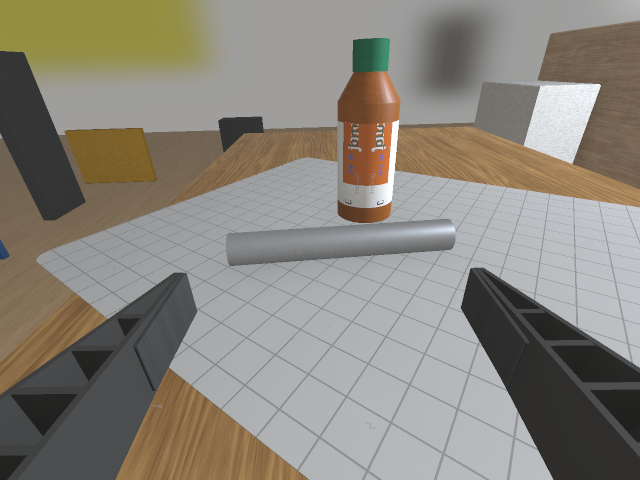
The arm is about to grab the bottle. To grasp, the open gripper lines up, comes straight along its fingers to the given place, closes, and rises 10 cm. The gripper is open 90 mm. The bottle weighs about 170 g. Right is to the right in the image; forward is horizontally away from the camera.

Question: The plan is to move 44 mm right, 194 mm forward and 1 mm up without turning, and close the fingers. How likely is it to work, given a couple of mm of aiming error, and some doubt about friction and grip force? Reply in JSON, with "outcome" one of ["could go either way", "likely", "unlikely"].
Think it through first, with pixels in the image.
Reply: Open fingertips: [321, 150] and [425, 147]
Their height above the table: 62 mm
Way in: clear.
The fingers overlap it by 20 mm from their tips.
Width at the pads: 49 mm
Once gripped, the pads press on it about 15° from head-on.
Weight: about 170 g
Center of mass: [366, 149]
The pads can hold that.
Answer: {"outcome": "likely"}
